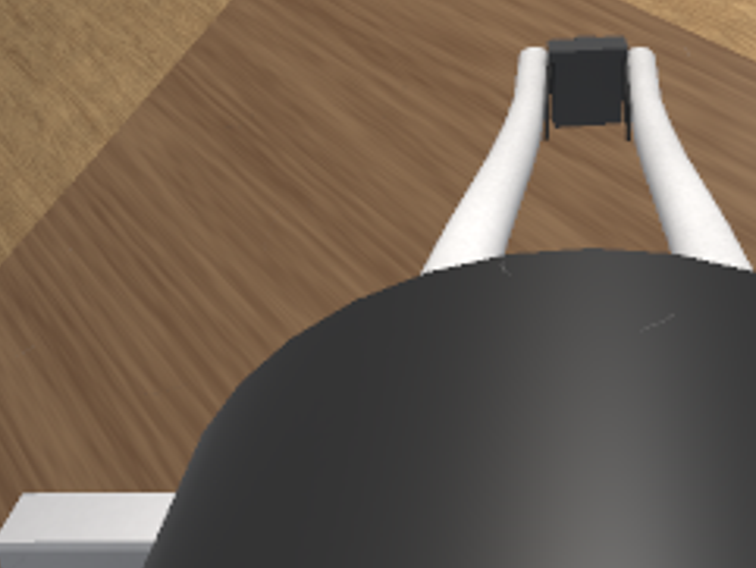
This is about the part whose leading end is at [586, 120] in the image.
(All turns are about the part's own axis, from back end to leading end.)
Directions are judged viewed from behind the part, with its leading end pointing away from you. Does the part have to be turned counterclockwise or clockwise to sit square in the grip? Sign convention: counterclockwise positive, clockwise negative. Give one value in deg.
-8
